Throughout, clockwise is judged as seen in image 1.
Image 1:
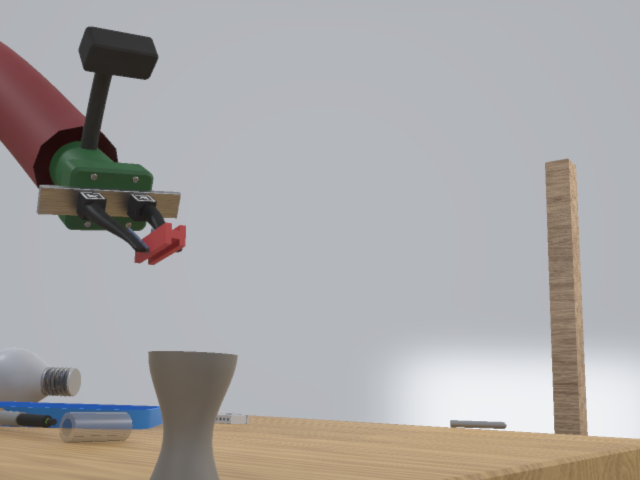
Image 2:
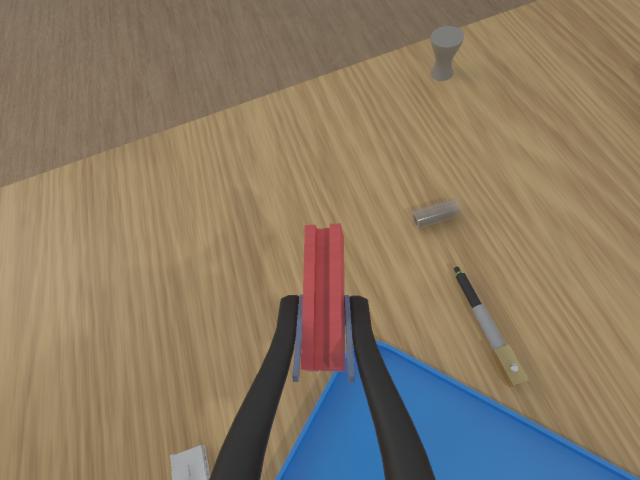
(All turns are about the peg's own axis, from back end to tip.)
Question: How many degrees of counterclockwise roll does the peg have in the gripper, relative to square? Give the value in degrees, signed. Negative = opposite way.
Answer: -8.2
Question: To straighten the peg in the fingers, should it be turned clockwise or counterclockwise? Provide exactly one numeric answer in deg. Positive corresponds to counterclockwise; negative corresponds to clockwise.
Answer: 8.2
